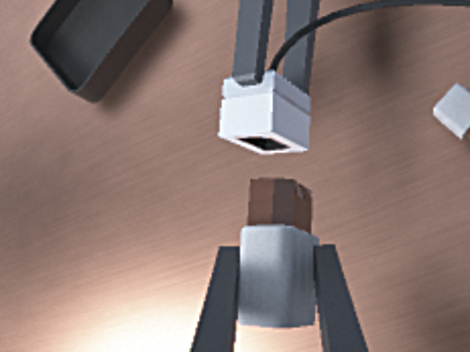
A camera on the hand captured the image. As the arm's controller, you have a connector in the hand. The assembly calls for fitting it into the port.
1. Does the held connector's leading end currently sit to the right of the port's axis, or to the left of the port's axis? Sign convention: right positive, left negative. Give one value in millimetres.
7.0
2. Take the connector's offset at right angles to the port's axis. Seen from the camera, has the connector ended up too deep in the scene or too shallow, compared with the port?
Too shallow
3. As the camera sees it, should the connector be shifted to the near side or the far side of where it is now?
the far side
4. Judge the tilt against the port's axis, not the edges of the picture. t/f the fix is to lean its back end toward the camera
false
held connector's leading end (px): (284, 186)
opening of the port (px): (265, 143)
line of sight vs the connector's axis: 77°
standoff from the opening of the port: 22.1 mm
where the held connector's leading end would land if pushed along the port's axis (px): (288, 113)
